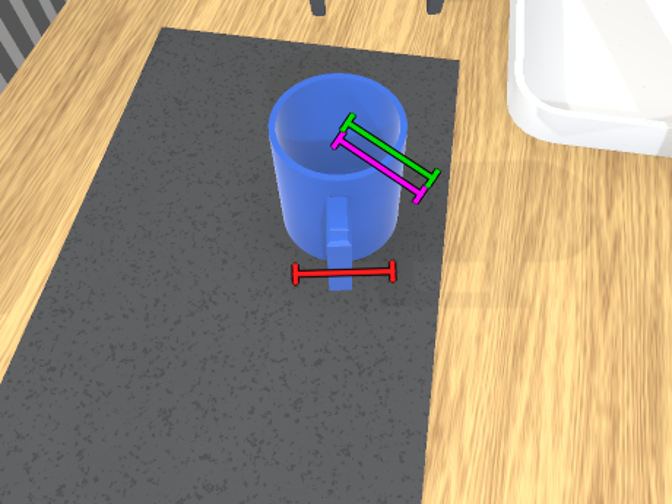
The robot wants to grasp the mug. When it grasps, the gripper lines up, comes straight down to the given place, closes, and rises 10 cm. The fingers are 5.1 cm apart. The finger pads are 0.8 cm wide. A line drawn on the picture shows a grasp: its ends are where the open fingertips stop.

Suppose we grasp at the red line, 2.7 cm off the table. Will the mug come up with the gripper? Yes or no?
Yes
